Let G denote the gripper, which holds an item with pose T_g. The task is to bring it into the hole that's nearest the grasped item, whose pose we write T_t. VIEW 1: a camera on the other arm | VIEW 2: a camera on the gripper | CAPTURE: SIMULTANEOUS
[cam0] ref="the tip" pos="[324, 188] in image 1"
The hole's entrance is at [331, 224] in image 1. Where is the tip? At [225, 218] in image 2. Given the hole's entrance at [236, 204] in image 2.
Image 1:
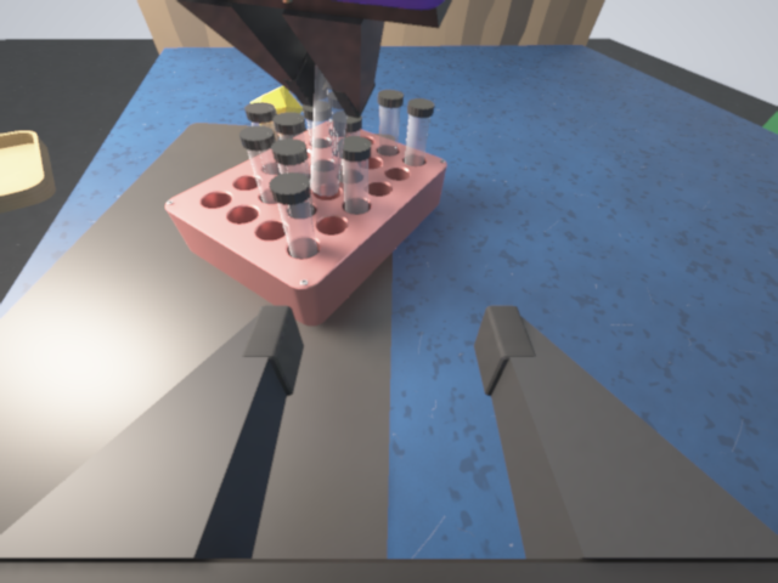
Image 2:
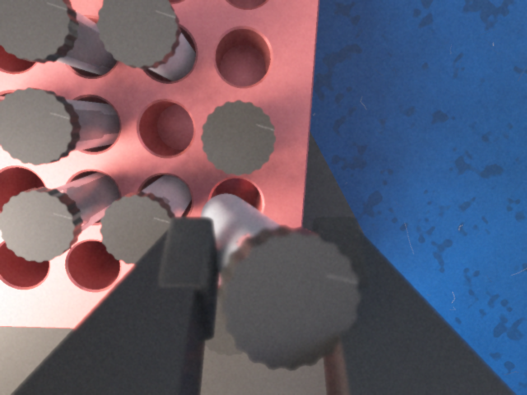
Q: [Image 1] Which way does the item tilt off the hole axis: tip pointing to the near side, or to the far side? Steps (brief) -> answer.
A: Tip at [324, 188]
50 mm back along its center line: [331, 98]
If it were straight, that would be at [312, 94]
The difference has a component of 2.1 px to the near side
At about 0.83 px/mm, that's 2.1 / 0.83 = 2.5 mm
Its back end leans asin(2.5 / 50) = 3° that way, so its tip points to the far side
Answer: far side
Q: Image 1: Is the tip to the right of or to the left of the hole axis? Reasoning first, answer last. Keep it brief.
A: Tip at [324, 188], hole at [331, 224]
Gap along the axis ≈ 25.1 mm
Pushed straight in, it lands at [328, 222]
Its miss has a component of 3.1 px left
Scale that way ≈ 1.55 px/mm
Offset = 3.1 / 1.55 = 2.0 mm
Answer: left
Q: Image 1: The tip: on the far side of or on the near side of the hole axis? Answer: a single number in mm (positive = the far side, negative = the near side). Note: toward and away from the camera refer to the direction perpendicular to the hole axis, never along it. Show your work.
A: Tip at [324, 188], hole at [331, 224]
Gap along the axis ≈ 25.1 mm
Pushed straight in, it lands at [328, 222]
Its miss has a component of 2.4 px to the far side
Scale that way ≈ 0.97 px/mm
Offset = 2.4 / 0.97 = 2.5 mm
Answer: 2.5
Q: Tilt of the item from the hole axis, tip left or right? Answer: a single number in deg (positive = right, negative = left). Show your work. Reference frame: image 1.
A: Tip at [324, 188]
50 mm back along its center line: [331, 98]
If it were straight, that would be at [312, 94]
The difference has a component of 18.5 px right
At about 2.16 px/mm, that's 18.5 / 2.16 = 8.6 mm
Its back end leans asin(8.6 / 50) = 10° that way, so its tip points left
Answer: -10
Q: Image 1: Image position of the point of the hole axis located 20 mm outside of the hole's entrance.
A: [329, 198]
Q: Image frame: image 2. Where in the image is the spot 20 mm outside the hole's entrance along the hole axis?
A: [235, 216]
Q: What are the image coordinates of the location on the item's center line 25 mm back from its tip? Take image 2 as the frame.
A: [237, 233]
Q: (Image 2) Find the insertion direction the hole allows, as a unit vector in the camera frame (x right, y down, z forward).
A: [-0.05, -0.18, 0.98]
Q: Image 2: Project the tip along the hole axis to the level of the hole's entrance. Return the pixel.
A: [228, 203]
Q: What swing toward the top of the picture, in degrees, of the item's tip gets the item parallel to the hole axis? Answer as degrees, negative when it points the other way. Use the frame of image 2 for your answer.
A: 4
